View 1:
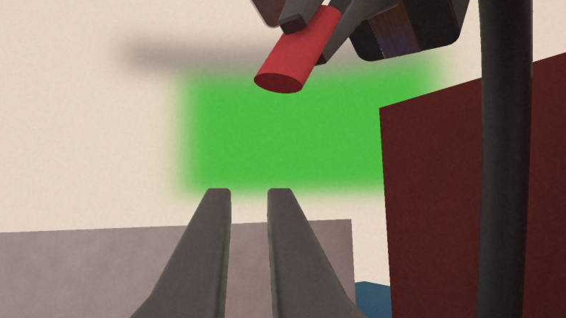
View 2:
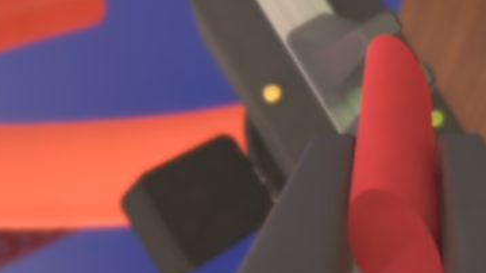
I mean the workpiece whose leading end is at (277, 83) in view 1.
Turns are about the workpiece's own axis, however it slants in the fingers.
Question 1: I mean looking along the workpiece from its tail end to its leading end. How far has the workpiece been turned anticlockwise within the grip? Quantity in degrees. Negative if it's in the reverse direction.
19

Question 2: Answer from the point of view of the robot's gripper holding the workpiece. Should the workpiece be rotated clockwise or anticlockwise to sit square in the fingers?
clockwise

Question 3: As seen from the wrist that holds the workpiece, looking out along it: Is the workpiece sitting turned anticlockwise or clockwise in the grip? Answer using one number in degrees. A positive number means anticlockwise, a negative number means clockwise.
19
